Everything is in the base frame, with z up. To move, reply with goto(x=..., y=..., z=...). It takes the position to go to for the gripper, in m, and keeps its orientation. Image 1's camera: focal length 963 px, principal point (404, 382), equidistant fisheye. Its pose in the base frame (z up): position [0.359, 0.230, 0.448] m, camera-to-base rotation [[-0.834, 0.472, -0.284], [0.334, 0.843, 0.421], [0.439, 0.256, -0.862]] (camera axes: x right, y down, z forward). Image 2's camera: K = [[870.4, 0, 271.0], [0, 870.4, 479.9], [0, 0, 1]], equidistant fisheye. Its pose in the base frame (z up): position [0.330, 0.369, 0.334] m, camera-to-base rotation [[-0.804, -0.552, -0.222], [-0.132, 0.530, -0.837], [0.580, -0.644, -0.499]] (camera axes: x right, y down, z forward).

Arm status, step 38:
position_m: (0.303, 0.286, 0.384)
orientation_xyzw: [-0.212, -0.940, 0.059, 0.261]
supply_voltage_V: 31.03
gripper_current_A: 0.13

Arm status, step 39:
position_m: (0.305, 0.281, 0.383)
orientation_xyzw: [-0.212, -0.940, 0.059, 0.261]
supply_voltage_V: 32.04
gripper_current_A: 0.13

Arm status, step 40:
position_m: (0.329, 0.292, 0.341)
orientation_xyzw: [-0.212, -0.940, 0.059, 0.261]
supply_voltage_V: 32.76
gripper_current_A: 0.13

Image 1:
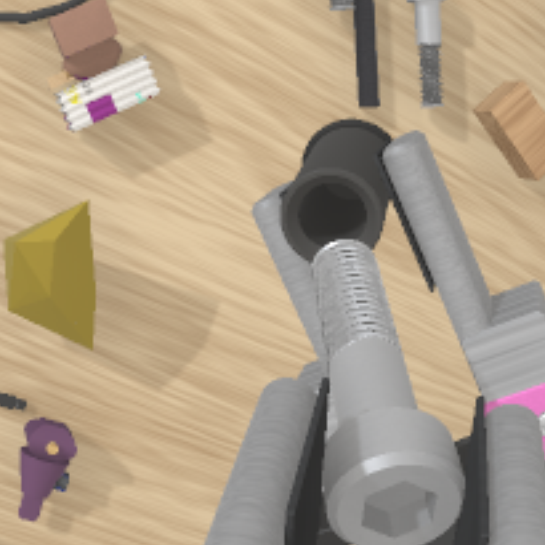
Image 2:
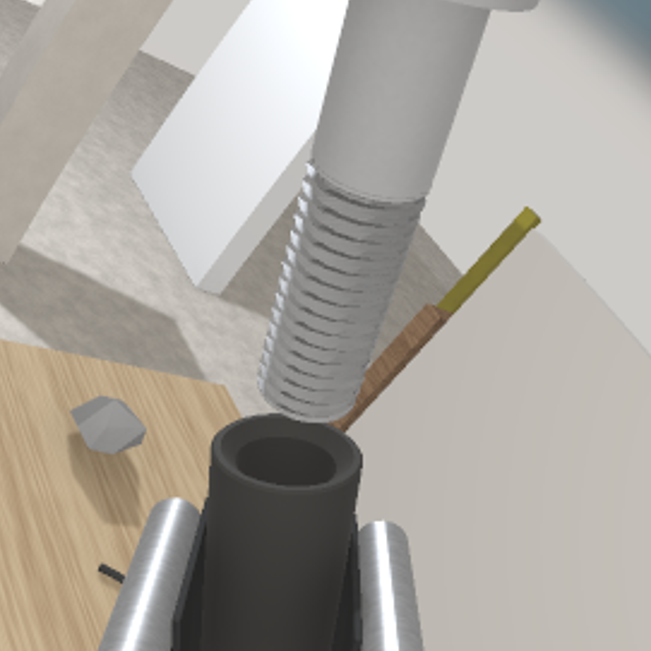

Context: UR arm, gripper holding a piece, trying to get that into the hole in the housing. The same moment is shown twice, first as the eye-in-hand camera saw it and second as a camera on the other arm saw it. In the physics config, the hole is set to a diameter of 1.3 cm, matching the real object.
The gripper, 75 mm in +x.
goto(x=0.404, y=0.292, z=0.341)
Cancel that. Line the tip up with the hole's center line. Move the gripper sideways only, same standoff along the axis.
goto(x=0.331, y=0.286, z=0.340)
